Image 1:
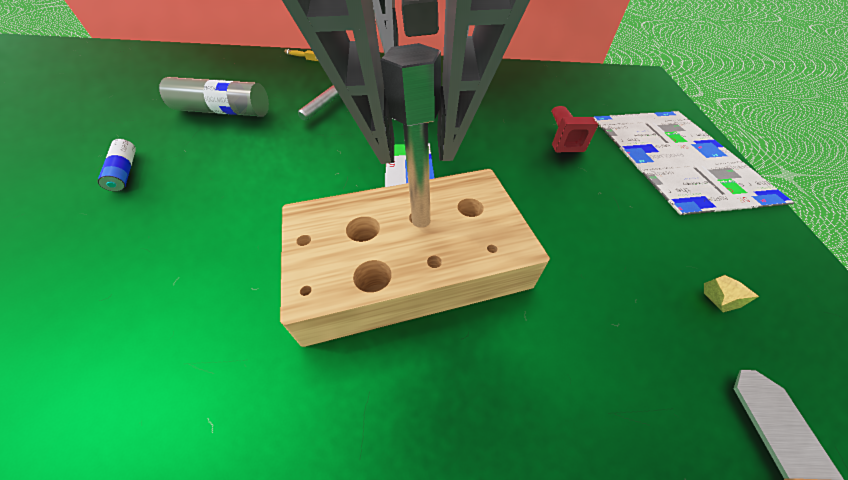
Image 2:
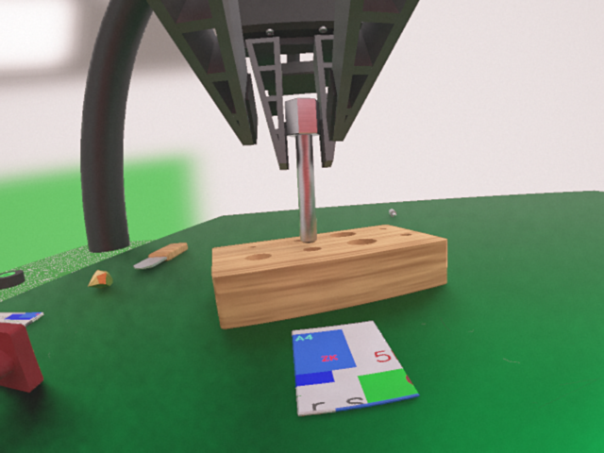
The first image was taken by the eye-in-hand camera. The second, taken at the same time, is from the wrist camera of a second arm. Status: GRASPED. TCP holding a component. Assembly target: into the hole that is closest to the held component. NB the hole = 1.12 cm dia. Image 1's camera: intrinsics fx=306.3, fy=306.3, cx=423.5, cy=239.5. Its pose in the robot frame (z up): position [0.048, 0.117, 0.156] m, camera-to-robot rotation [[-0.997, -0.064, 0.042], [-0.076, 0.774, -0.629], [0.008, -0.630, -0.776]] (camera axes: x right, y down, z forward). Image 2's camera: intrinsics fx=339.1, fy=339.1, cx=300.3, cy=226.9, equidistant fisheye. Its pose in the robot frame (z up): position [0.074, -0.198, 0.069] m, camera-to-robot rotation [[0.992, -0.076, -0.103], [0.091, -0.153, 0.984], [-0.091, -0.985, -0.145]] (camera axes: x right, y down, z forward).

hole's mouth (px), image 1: (418, 217)
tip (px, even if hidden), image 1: (421, 222)
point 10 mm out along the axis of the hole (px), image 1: (418, 205)
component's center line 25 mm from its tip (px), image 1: (419, 187)
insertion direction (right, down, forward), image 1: [-0.01, 0.63, 0.78]
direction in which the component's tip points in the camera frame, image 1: [0.04, 0.63, 0.77]
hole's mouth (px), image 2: (312, 249)
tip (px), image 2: (308, 242)
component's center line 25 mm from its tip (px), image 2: (306, 200)
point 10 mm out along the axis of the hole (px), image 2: (310, 232)
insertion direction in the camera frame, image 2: [0.09, 0.99, 0.14]
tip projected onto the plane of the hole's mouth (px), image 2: (309, 247)
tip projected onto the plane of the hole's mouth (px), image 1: (421, 226)
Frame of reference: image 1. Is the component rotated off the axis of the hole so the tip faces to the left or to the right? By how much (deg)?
2 degrees right
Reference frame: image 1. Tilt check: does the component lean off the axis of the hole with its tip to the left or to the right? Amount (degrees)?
2 degrees right
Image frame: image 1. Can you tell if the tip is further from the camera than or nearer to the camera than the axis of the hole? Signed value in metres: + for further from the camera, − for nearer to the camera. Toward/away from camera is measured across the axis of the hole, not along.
-0.007
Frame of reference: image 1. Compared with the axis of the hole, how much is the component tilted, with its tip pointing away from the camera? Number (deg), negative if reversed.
0
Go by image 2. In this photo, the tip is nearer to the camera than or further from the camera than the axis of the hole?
further
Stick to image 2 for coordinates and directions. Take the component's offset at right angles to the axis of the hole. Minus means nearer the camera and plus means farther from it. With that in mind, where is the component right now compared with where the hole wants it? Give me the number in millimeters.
+7 mm
